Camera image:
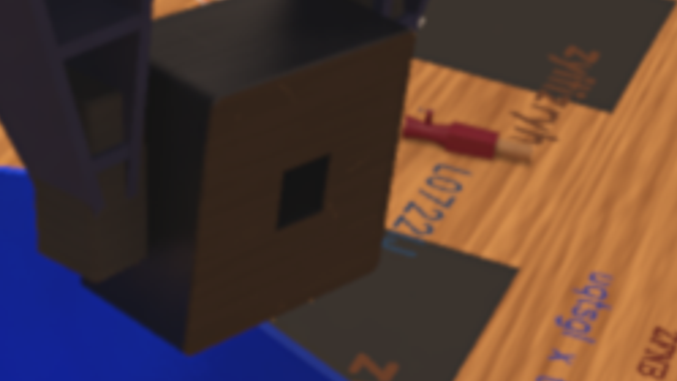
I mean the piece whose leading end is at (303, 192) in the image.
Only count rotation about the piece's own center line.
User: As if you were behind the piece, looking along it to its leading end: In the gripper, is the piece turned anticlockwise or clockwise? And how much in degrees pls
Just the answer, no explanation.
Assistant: Anticlockwise, 4°
